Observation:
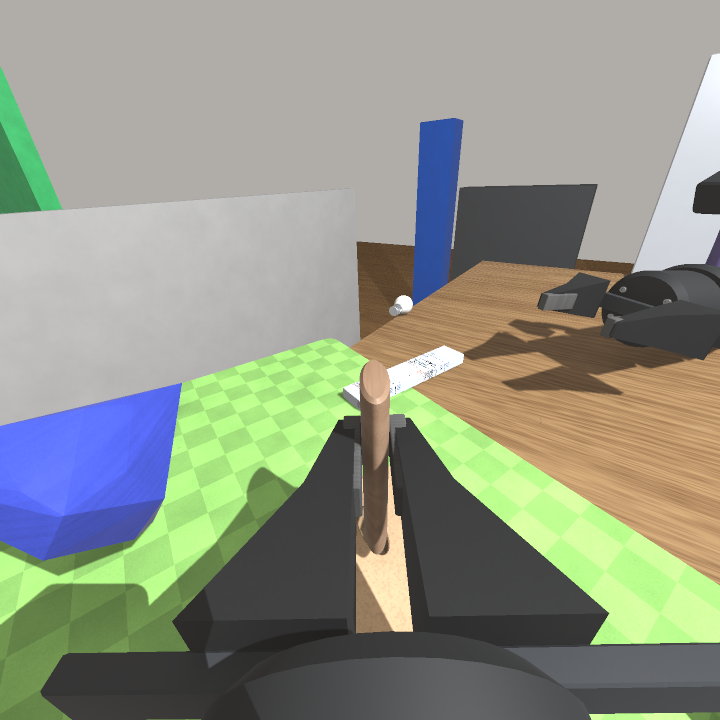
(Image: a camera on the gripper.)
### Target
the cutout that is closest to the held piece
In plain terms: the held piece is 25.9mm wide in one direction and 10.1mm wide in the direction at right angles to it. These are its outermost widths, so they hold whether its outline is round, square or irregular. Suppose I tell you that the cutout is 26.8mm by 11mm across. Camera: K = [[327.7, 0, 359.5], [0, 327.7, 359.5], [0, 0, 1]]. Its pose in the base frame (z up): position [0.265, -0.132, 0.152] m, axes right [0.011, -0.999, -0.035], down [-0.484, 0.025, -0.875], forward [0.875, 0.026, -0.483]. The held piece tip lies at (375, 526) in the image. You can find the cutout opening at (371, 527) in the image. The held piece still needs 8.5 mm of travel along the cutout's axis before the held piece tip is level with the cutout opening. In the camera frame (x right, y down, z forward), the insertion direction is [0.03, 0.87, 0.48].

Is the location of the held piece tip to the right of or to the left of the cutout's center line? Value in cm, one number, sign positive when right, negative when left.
+0.18
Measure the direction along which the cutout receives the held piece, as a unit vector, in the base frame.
[0.00, 0.00, -1.00]
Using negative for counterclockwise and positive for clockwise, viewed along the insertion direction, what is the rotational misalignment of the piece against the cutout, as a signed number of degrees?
+23°
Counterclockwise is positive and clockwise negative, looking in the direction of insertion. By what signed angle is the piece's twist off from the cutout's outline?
-23°
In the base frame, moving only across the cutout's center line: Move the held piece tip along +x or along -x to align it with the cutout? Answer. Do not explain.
+x
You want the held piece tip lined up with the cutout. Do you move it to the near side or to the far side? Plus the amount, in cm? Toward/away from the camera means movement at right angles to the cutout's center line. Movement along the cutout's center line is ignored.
Far side, 0.52 cm
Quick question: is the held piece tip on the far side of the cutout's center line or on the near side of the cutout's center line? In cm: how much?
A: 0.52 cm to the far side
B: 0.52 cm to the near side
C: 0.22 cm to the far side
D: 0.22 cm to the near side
B
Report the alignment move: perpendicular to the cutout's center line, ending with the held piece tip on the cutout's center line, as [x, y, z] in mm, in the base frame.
[5.2, 1.8, 0.0]
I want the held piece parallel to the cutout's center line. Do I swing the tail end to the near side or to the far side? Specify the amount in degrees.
Far side, 1°
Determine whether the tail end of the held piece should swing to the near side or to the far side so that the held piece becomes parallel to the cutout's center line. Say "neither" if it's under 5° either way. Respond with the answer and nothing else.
neither
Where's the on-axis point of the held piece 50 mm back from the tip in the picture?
(375, 444)
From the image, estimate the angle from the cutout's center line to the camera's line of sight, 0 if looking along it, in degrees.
34°
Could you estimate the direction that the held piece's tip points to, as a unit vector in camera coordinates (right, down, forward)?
[0.03, 0.87, 0.50]
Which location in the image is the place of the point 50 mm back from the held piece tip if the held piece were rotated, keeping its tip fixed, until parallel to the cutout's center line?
(374, 442)
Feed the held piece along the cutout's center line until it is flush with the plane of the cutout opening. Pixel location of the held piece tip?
(375, 538)
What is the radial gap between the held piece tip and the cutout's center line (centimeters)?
0.55 cm
